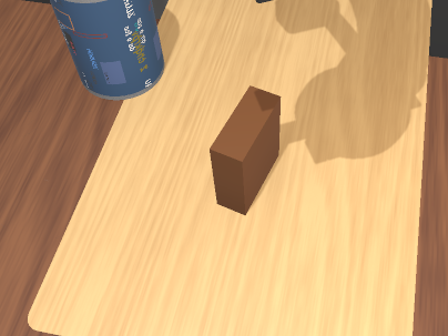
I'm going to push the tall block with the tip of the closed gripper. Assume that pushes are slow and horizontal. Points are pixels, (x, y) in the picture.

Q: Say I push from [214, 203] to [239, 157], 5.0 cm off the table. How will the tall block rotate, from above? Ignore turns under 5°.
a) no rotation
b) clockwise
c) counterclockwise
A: a
